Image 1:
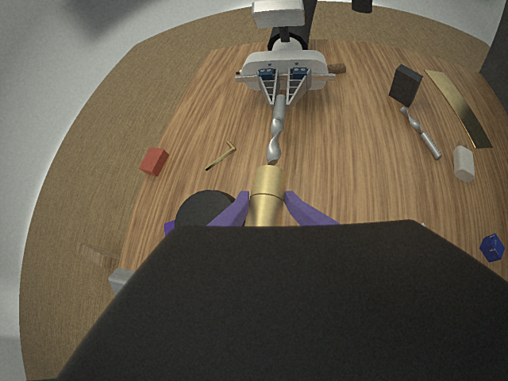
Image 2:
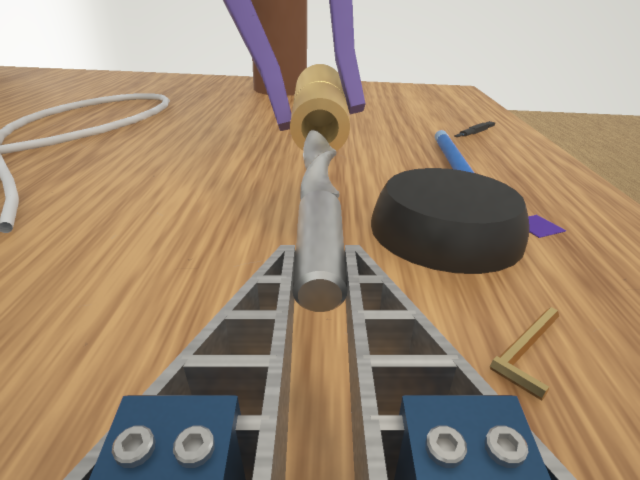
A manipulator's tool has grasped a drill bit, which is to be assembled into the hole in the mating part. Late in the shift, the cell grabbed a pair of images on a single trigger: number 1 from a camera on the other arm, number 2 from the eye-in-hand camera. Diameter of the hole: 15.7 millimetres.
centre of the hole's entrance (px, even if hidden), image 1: [270, 174]
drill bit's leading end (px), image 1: [272, 163]
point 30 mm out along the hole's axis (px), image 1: [274, 145]
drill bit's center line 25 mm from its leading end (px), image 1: [275, 140]
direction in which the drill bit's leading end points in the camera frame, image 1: [-0.16, 0.88, -0.45]
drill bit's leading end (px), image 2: [319, 143]
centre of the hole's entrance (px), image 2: [320, 128]
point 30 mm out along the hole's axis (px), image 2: [320, 158]
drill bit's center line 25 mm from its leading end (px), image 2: [319, 171]
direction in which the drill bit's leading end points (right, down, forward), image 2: [0.00, -0.57, 0.82]
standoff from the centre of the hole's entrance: 12.0 mm
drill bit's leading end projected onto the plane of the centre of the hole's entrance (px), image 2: [319, 132]
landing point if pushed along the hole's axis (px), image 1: [270, 175]
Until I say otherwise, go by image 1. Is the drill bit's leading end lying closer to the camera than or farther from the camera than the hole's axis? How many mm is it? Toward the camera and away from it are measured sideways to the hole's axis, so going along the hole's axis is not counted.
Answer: 1.7 mm farther
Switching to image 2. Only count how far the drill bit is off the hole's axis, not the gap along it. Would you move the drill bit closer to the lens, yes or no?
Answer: Yes
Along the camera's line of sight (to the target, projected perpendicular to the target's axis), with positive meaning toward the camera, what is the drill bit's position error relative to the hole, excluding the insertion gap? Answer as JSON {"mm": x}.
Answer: {"mm": -1.7}
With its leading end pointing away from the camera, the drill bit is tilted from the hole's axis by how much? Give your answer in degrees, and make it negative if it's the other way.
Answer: 0
